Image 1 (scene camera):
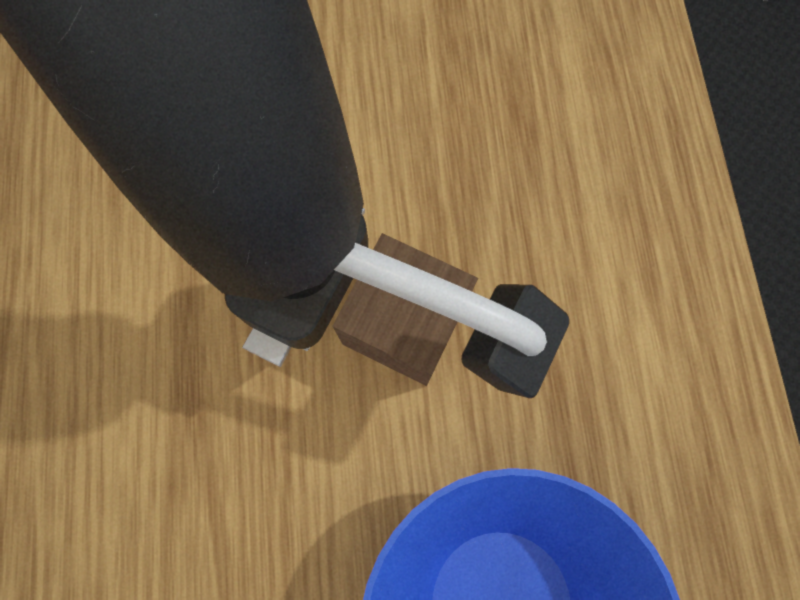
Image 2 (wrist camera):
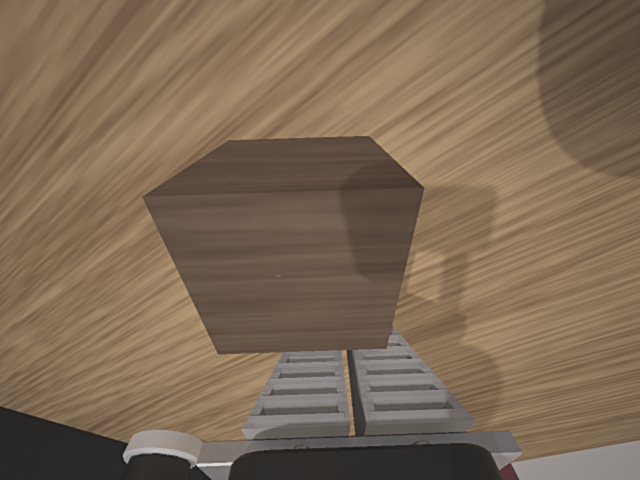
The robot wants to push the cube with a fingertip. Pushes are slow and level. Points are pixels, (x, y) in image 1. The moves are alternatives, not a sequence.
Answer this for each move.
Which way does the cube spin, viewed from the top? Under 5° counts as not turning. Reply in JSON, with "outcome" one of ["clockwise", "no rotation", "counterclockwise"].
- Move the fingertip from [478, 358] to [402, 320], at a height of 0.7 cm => {"outcome": "no rotation"}
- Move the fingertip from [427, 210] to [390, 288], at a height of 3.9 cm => {"outcome": "counterclockwise"}
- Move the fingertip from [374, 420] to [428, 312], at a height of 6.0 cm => {"outcome": "counterclockwise"}
